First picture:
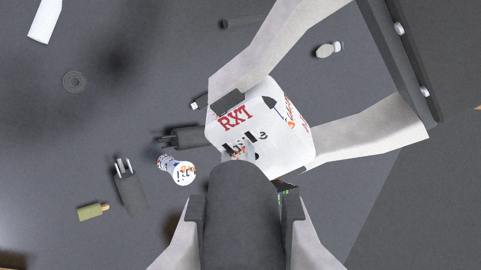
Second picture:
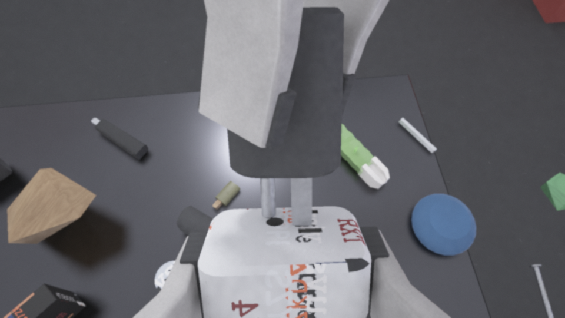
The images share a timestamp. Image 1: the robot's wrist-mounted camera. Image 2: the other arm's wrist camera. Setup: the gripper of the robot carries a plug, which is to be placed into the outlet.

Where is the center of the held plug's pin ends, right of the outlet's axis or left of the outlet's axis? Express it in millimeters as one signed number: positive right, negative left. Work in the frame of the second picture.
-2
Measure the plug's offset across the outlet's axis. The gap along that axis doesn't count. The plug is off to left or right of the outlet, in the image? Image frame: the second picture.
Left
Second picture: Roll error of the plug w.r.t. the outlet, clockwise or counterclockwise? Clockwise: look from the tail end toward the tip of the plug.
clockwise
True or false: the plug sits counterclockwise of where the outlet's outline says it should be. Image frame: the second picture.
False.
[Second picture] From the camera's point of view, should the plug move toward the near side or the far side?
Toward the near side.
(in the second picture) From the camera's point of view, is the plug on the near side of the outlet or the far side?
The far side.
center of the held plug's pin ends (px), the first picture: (243, 155)
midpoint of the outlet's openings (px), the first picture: (245, 149)
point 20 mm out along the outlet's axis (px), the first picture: (246, 182)
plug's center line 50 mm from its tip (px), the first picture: (245, 253)
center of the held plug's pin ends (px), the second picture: (286, 215)
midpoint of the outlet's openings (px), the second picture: (292, 221)
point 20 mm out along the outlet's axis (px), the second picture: (291, 163)
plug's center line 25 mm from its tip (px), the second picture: (284, 143)
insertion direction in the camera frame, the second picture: [0.03, 0.94, 0.33]
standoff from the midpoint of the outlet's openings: 1 mm
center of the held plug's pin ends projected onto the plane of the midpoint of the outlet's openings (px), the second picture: (286, 217)
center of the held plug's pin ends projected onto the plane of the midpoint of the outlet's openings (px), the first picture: (243, 154)
